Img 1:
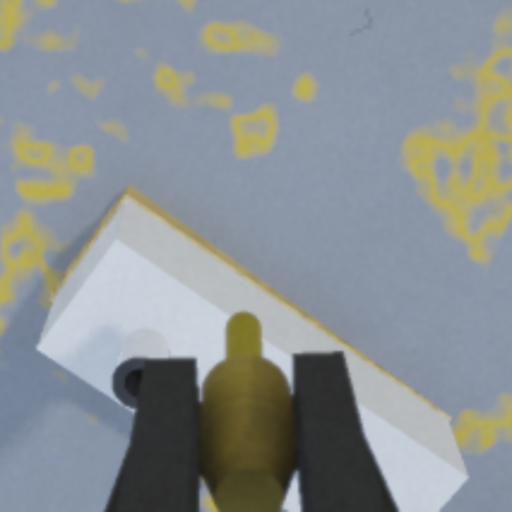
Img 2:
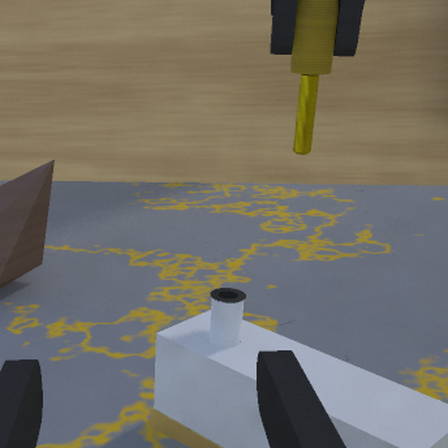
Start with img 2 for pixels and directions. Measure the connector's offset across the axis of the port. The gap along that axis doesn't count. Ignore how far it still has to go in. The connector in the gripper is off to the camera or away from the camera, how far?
Away from the camera, 19.9 mm.
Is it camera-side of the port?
No.
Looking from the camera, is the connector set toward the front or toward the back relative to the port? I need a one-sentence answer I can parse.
It is set toward the back.
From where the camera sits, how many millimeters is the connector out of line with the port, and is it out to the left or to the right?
13.5 mm, to the right
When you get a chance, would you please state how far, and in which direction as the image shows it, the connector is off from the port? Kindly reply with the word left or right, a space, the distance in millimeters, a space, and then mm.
right 13.5 mm
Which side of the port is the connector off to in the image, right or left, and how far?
Right, 13.5 mm
